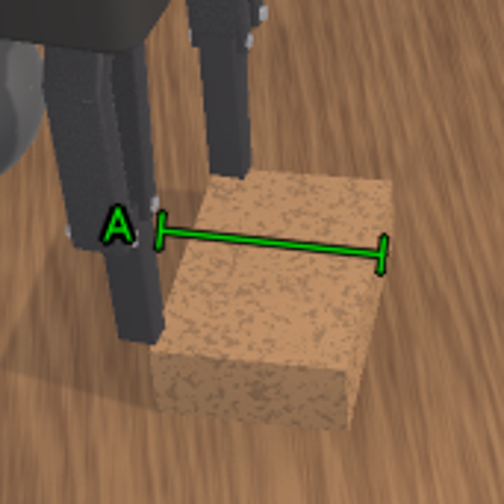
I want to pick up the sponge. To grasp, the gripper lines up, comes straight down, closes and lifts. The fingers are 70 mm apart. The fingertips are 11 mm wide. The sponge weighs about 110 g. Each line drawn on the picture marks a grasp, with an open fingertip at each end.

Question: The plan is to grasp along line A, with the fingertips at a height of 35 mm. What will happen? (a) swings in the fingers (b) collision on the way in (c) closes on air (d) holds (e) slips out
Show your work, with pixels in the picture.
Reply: Open fingertips: [160, 230] and [382, 254]
Way in: clear.
Between the pads: nothing. They close 10 mm short of it.
Answer: c
